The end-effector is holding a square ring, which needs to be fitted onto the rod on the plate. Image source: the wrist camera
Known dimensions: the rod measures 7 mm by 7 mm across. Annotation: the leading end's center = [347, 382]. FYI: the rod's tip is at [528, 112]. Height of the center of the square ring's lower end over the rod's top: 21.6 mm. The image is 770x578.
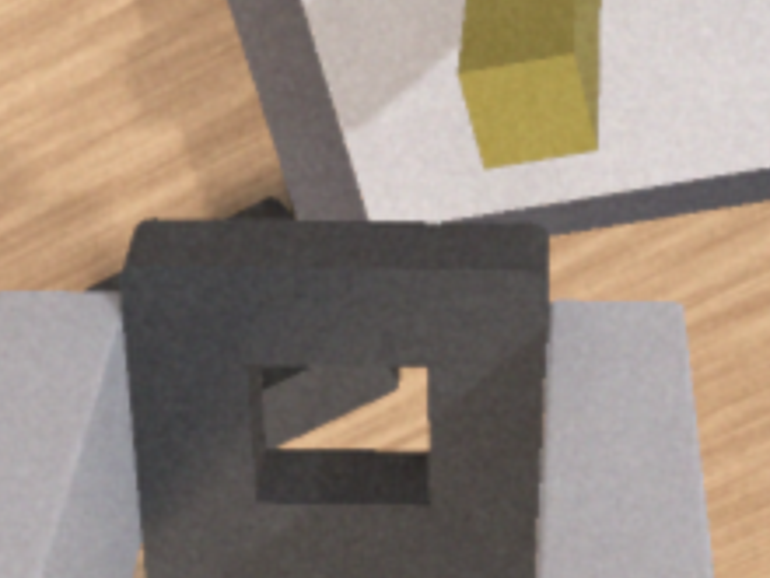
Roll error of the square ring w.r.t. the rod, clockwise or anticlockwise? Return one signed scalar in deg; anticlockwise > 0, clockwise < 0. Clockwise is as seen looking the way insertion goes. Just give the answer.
-13
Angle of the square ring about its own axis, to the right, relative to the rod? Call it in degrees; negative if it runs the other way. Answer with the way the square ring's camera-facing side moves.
13
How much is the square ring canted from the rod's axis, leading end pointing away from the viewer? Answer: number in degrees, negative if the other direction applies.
1
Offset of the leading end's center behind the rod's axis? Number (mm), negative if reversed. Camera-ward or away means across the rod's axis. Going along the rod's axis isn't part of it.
3.0
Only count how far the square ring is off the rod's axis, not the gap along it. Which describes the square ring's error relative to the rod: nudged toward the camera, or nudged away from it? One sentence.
It's nudged away from the camera.
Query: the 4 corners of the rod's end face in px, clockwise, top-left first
[456, 73], [573, 53], [598, 151], [483, 170]
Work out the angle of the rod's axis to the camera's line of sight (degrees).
35
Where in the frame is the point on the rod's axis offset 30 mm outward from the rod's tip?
[505, 467]
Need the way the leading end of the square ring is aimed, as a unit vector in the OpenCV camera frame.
[0.00, -0.43, 0.90]
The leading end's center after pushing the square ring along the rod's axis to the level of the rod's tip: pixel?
[385, 139]
